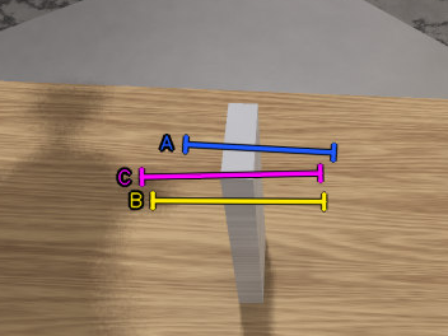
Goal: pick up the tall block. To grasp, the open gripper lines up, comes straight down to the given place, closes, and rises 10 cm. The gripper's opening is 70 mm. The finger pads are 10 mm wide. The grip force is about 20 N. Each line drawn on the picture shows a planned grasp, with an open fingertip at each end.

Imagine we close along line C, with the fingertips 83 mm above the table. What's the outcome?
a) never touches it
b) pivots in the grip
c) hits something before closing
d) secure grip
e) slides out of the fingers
d
